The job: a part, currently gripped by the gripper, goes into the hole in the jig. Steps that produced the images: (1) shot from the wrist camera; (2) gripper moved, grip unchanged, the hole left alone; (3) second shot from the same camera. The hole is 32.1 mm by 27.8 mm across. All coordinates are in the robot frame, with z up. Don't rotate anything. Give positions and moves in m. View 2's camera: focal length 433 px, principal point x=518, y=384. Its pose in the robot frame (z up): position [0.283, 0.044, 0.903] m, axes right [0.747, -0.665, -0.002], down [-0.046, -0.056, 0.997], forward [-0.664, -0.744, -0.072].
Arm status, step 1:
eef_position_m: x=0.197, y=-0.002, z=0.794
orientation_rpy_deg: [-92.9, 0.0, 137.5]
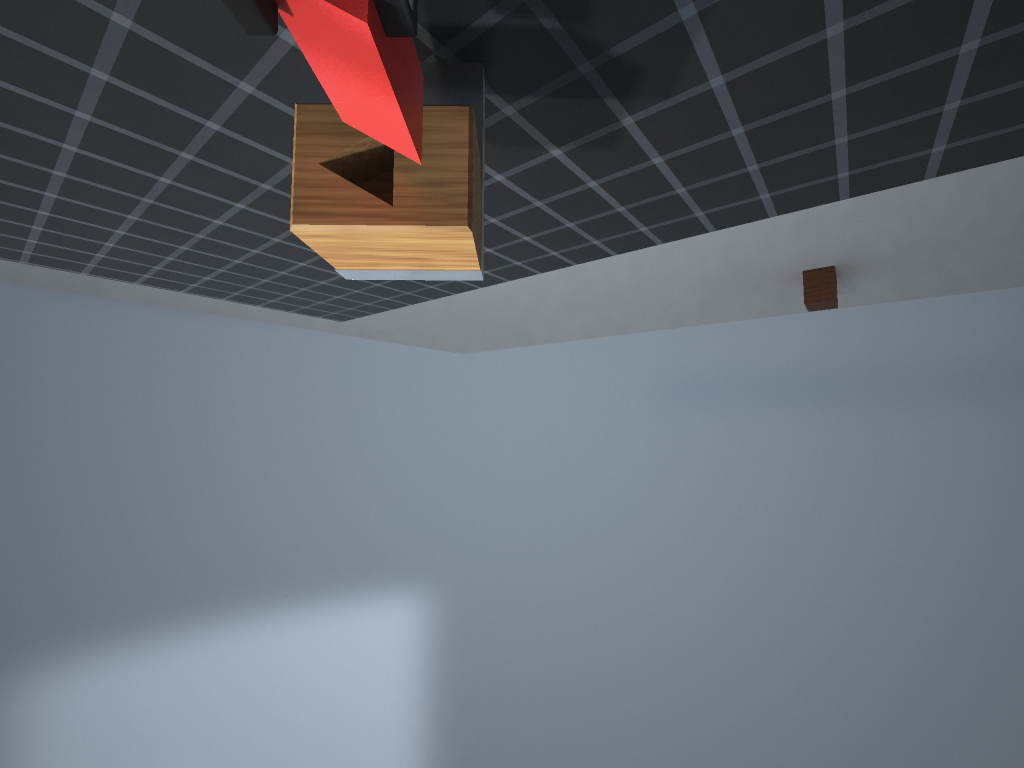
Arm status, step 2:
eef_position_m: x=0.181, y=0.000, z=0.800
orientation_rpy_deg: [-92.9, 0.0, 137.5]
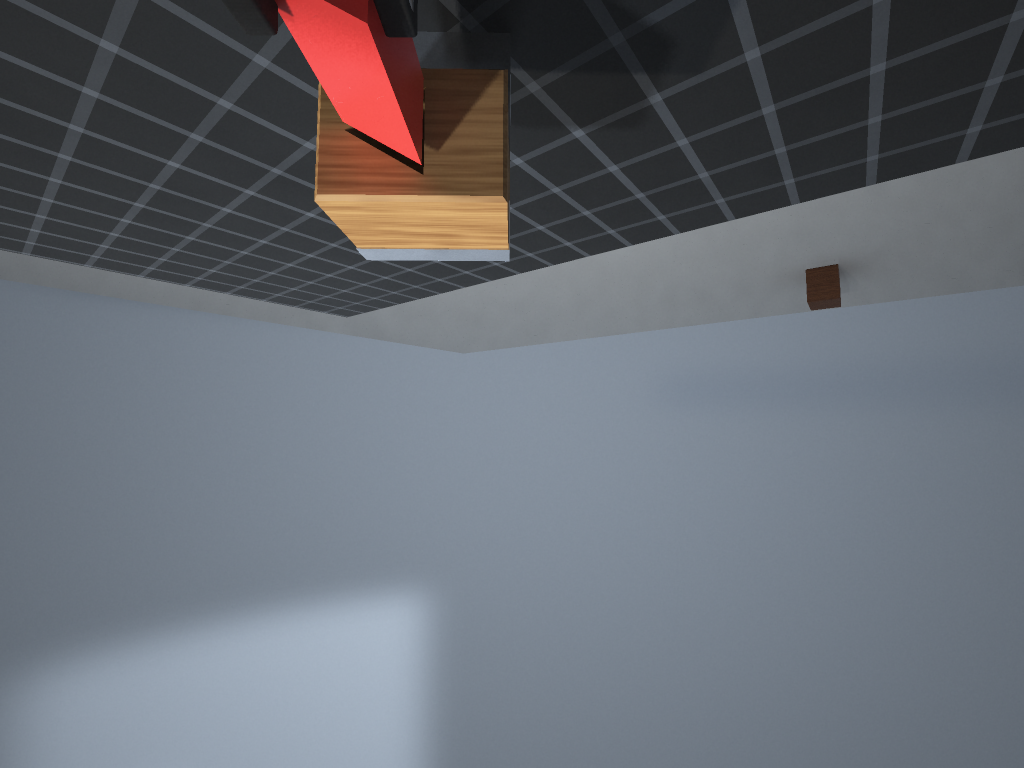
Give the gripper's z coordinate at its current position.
0.800 m
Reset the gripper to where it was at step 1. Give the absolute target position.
x=0.197, y=-0.002, z=0.794
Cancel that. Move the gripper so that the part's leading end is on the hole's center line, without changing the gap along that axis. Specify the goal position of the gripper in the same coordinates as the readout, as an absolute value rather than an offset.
x=0.181, y=0.000, z=0.802
